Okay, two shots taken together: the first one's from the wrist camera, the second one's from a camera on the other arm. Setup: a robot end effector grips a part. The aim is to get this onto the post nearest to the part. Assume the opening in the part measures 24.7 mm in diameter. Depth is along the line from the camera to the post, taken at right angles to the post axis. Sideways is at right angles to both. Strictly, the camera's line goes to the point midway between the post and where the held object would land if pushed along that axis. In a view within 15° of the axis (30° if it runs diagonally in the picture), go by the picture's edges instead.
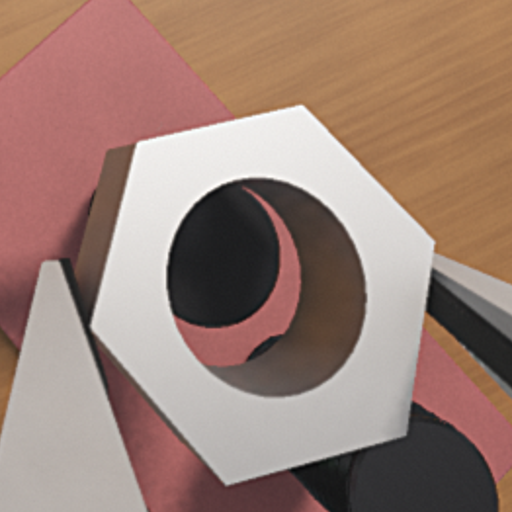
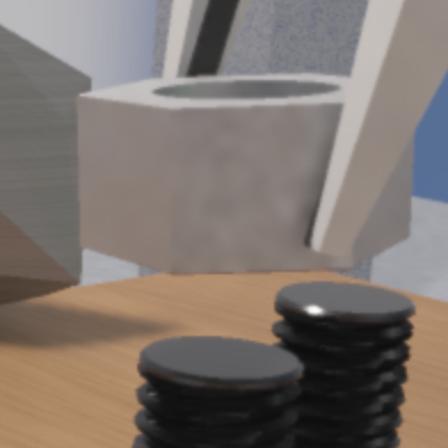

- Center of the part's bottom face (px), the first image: [215, 269]
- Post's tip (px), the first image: [211, 251]
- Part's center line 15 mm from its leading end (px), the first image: [251, 279]
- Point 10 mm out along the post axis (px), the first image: [229, 261]
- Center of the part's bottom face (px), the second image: [244, 243]
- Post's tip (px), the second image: [220, 356]
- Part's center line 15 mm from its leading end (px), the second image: [245, 130]
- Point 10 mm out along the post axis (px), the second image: [226, 287]
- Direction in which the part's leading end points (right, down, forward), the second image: [0.03, 0.95, 0.31]
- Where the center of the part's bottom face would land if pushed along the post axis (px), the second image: [233, 364]
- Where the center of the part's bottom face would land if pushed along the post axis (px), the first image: [185, 252]
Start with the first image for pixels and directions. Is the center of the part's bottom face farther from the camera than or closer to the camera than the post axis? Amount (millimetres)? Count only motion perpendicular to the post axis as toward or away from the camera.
4 mm closer
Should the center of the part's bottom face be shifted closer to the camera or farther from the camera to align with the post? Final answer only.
Farther
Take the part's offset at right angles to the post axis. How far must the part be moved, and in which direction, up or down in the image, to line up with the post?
2 mm up
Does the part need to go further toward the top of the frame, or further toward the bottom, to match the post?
Further toward the top
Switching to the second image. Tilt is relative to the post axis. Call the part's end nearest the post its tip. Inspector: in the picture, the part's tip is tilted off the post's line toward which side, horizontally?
Right
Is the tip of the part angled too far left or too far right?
Too far right
